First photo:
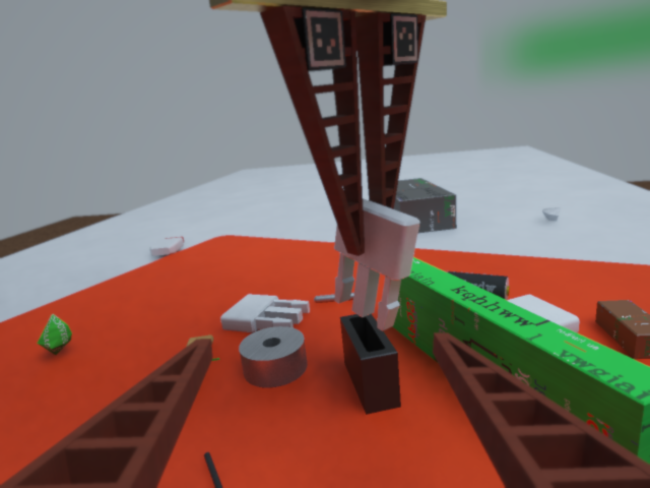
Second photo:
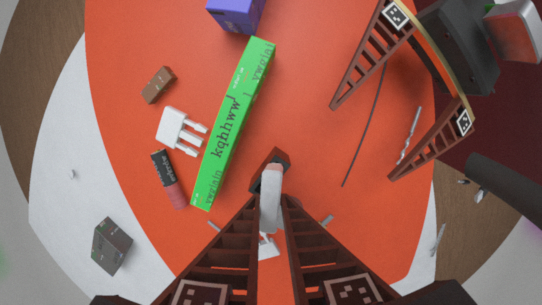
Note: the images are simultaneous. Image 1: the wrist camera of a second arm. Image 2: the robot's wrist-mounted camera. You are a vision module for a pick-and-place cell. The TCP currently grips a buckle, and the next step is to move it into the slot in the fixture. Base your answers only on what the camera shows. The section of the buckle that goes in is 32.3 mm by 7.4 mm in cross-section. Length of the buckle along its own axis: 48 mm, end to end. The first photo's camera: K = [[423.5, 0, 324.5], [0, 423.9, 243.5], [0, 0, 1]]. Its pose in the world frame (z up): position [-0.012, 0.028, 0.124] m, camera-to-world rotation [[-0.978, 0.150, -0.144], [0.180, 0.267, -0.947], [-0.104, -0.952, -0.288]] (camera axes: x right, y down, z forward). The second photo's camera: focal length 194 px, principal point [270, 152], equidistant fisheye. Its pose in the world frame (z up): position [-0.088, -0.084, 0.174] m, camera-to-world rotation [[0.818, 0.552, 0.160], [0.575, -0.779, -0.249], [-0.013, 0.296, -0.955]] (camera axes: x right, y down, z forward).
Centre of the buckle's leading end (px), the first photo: [362, 312]
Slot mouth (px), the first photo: [366, 332]
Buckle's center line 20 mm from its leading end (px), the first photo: [368, 271]
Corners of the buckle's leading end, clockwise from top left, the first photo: [334, 300], [345, 296], [393, 325], [382, 331]
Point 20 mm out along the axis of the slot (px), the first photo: [362, 292]
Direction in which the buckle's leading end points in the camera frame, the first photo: [-0.09, 0.92, 0.38]
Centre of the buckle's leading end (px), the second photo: [275, 182]
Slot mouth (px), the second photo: [268, 178]
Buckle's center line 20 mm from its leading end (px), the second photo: [273, 189]
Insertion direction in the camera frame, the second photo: [0.01, -0.30, 0.96]
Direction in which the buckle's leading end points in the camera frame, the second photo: [0.08, -0.10, 0.99]
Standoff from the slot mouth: 13.3 mm
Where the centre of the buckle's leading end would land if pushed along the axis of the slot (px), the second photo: [275, 175]
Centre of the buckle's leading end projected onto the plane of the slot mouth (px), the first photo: [365, 339]
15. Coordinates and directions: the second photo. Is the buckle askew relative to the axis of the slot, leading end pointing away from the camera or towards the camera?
Away
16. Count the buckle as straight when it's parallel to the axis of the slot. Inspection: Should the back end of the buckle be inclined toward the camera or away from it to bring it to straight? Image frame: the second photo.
The back end should be inclined 12° away from the camera.
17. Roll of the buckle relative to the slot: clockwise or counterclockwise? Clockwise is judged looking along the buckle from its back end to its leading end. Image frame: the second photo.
Counterclockwise
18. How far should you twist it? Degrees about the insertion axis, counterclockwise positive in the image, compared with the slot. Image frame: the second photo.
-31
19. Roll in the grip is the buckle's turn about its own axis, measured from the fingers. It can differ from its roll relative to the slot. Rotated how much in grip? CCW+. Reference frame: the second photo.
-5°
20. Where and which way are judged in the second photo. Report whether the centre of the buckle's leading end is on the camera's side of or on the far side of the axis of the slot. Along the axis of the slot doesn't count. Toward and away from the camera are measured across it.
Camera's side
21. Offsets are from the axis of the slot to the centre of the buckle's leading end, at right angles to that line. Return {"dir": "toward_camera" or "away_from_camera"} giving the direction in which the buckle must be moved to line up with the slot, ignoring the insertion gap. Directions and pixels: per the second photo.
{"dir": "away_from_camera"}
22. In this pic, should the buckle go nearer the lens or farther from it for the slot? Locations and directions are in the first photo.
Farther
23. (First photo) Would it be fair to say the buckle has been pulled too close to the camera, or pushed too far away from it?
pulled
